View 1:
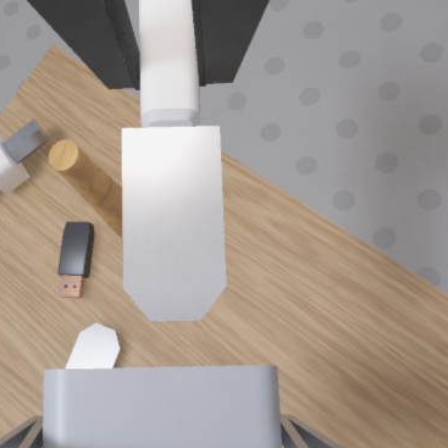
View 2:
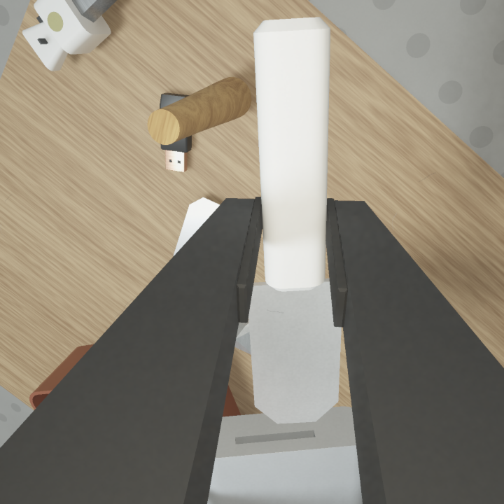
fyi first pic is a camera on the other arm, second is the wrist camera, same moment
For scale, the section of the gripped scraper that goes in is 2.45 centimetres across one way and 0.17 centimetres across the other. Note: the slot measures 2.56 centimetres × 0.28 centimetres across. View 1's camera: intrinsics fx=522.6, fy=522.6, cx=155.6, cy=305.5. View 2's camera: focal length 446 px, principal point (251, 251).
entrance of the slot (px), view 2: (275, 437)
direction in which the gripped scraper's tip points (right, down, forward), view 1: [0.02, 0.99, -0.16]

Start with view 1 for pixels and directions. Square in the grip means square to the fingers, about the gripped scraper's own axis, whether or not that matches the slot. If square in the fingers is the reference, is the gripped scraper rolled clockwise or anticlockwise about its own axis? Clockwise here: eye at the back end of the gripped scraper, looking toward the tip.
anticlockwise
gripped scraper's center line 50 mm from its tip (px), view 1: (170, 124)
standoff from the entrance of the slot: 11 mm
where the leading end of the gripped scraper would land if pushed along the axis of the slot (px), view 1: (176, 367)
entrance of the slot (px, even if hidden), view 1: (149, 368)
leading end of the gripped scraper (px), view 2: (296, 421)
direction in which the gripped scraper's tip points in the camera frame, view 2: [0.05, 0.89, 0.44]

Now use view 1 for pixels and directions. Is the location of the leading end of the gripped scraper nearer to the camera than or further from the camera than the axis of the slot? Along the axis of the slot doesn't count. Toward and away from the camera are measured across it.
nearer

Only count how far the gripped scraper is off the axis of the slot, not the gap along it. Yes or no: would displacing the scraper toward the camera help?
No
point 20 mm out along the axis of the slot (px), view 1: (148, 287)
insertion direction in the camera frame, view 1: [0.02, 0.99, -0.16]
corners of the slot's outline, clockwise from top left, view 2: (235, 437), (313, 430), (315, 437), (235, 444)

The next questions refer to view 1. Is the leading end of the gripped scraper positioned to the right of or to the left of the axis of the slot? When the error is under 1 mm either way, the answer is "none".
right

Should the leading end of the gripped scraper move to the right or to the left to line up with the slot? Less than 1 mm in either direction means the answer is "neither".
left
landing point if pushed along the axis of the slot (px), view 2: (296, 446)
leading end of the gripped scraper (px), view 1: (175, 321)
